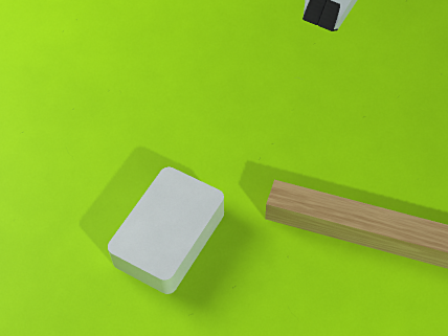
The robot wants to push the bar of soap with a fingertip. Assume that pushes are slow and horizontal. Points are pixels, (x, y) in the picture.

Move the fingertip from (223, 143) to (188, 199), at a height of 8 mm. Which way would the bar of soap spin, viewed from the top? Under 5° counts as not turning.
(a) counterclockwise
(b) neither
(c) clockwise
b
